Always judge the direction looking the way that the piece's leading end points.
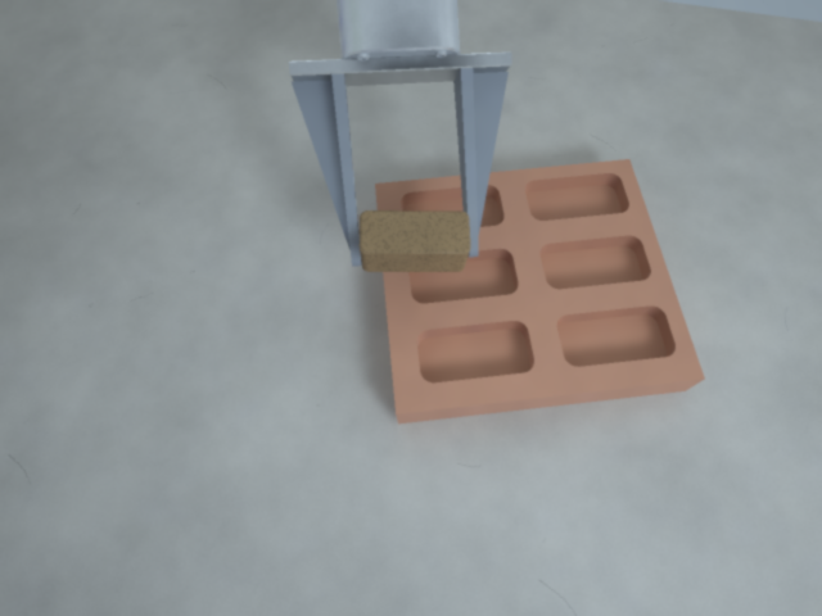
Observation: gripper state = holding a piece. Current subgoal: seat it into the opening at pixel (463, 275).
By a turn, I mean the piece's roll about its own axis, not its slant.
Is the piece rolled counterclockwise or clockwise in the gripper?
clockwise
